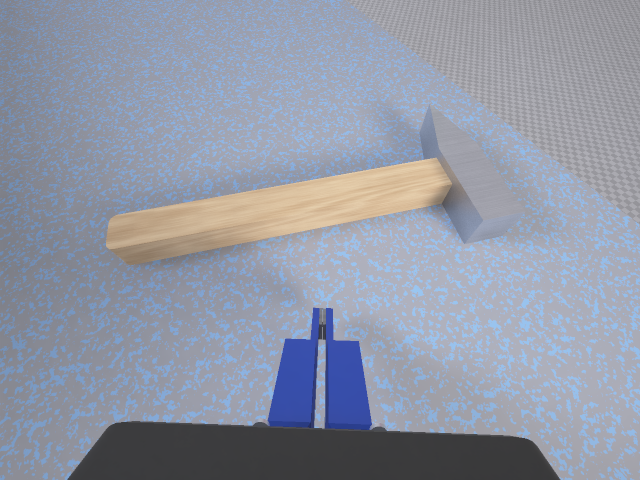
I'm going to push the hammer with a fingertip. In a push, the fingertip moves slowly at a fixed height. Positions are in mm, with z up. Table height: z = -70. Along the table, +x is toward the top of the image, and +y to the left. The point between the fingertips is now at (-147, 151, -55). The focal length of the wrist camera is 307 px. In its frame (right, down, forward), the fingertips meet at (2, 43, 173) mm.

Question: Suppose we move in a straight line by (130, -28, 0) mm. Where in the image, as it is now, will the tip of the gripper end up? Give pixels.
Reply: (357, 151)

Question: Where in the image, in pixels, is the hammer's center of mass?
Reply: (442, 181)

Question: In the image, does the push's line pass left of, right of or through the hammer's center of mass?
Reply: Left of it

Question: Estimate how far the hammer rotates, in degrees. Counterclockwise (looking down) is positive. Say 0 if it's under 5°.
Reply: -40

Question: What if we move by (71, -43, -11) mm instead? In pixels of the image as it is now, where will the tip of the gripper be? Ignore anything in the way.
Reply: (381, 221)
